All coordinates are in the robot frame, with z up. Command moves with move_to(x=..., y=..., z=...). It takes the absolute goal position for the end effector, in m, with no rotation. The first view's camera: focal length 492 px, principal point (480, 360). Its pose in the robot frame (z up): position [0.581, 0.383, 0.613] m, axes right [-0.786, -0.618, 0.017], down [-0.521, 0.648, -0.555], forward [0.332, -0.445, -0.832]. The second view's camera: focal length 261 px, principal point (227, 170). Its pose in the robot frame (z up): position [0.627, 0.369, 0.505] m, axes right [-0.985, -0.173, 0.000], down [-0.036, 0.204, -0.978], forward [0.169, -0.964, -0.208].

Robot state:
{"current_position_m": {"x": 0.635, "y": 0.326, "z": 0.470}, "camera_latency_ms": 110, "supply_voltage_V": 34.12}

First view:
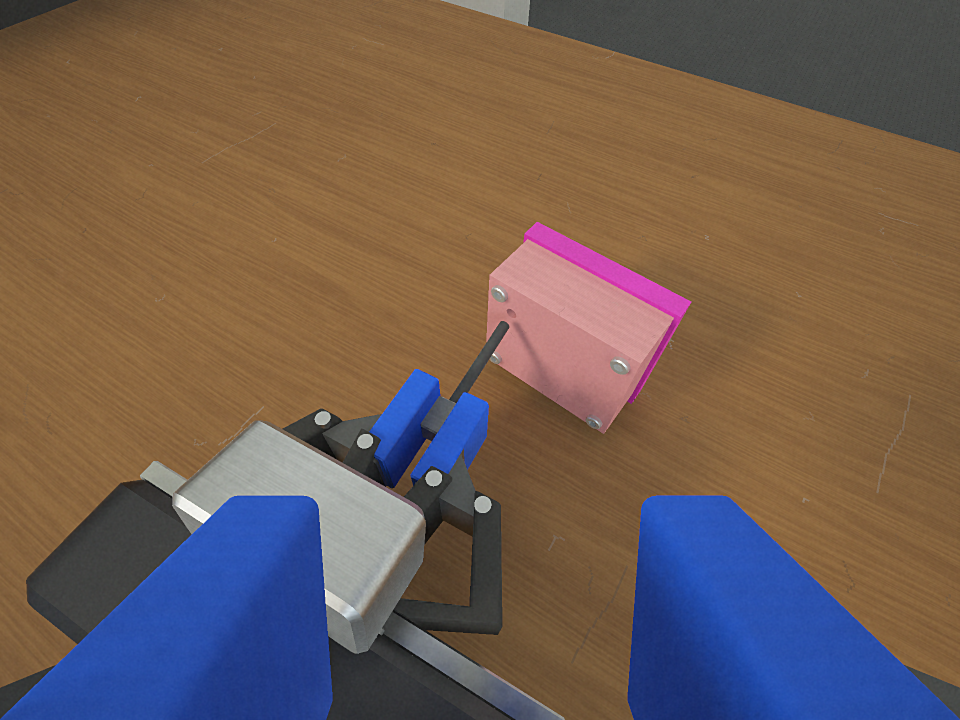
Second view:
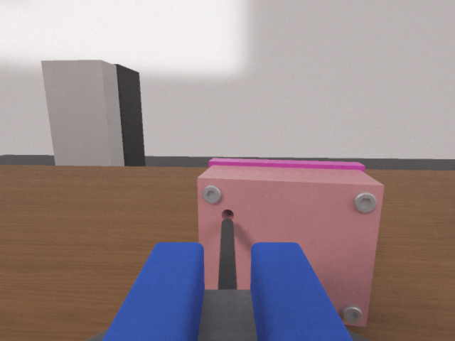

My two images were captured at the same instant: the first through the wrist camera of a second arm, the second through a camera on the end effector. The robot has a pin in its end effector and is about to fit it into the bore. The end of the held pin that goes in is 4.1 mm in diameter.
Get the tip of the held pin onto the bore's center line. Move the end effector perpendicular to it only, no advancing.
move_to(x=0.636, y=0.326, z=0.471)
